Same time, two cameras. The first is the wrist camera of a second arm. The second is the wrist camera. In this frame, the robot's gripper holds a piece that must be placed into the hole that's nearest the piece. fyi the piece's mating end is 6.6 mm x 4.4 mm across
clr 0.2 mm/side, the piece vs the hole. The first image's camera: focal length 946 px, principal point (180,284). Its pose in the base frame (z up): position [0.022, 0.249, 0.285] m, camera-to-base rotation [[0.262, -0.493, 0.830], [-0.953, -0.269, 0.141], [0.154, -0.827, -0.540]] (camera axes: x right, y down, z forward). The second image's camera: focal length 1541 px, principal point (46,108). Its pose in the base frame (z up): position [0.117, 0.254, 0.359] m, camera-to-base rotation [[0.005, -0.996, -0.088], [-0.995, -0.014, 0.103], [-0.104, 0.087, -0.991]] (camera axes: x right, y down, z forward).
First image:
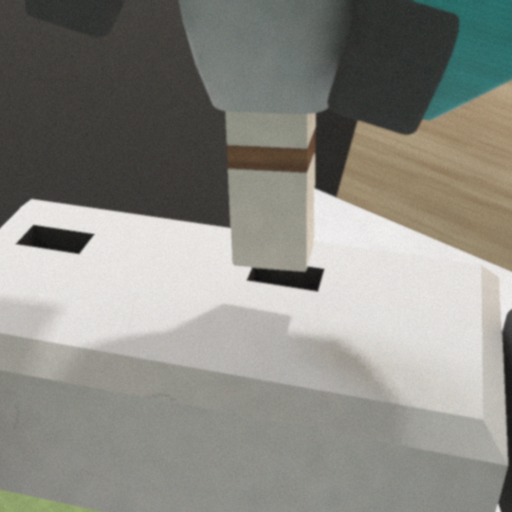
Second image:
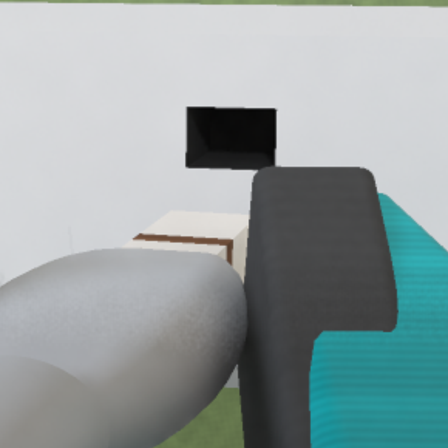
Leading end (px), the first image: (273,256)
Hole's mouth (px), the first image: (286,274)
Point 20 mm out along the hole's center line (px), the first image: (304,79)
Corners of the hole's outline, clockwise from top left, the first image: (255,257), (325,268), (318,292), (245,280)
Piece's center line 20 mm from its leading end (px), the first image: (269,38)
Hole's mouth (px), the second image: (230,138)
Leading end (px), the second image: (214,240)
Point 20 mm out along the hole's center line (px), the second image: (194,164)
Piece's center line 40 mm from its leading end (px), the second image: (47,393)
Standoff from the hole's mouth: 5.7 mm
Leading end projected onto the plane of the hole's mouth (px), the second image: (224,229)
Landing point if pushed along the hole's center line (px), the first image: (268,310)
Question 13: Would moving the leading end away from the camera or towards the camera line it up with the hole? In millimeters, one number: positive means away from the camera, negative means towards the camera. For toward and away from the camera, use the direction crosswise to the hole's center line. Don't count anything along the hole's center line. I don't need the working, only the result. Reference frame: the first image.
7.2
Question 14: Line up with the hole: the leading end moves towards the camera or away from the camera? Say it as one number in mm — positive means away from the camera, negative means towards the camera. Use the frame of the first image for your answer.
7.2
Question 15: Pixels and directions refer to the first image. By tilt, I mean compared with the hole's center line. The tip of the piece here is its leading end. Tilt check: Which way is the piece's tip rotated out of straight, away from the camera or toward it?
The tip is rotated 2° away from the camera.
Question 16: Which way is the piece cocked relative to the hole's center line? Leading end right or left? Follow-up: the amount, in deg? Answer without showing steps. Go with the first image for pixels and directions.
Right, 5°
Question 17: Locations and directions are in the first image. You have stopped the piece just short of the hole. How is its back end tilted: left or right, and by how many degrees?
Left, 5°
